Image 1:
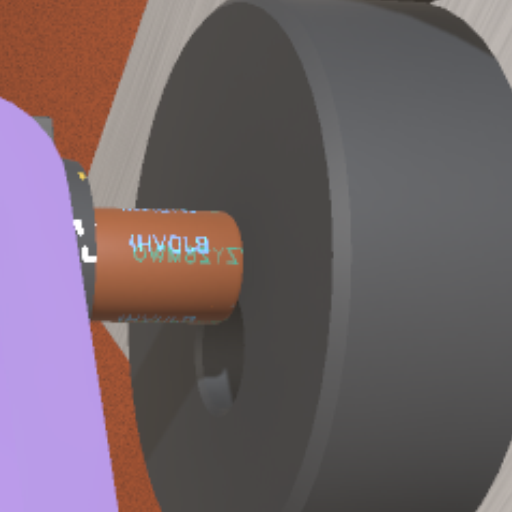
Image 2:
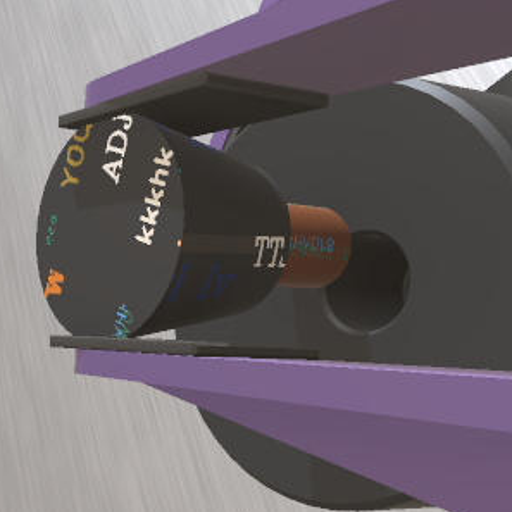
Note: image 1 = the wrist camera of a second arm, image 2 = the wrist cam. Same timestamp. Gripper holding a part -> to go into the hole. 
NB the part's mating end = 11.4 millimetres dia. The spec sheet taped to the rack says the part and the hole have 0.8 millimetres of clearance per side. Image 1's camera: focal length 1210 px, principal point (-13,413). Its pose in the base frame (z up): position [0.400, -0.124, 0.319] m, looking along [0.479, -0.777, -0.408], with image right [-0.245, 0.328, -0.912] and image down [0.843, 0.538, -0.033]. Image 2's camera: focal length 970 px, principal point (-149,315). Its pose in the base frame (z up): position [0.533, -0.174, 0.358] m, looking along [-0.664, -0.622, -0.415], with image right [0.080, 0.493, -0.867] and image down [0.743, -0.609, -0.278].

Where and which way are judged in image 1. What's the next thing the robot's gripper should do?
Shift the part 8 mm down in the image and 2 mm away from the camera. Then slide it straight in.
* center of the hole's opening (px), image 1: (218,348)
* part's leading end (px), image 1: (222,267)
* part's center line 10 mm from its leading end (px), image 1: (128,265)
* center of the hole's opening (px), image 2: (362,282)
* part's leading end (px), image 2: (317,248)
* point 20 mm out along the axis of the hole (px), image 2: (249,274)
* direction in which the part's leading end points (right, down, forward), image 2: [0.92, 0.04, 0.39]
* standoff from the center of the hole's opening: 1 mm
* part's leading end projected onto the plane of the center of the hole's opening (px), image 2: (320,248)
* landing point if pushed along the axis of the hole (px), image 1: (227,268)
